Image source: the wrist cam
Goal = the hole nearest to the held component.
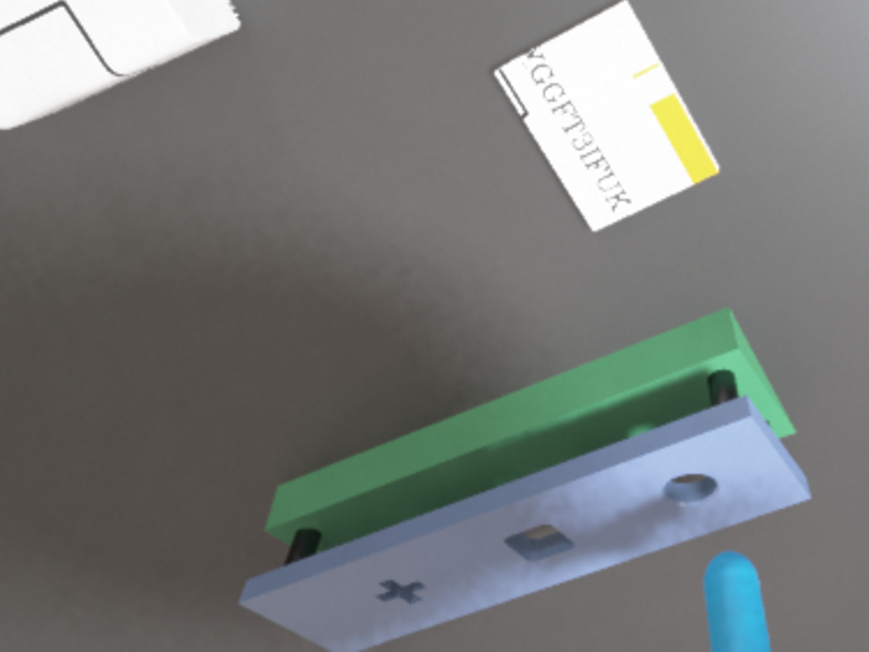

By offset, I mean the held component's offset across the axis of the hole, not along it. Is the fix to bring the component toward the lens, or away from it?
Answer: Away from the lens, 1.8 mm.

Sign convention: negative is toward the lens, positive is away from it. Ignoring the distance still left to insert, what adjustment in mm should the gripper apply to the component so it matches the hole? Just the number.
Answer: 1.8

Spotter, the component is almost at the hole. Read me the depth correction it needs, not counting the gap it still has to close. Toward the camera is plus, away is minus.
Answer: -1.8 mm

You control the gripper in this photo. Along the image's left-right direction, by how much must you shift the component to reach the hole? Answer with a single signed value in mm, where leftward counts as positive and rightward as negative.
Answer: +4.6 mm

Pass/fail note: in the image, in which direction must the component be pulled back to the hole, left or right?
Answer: Left
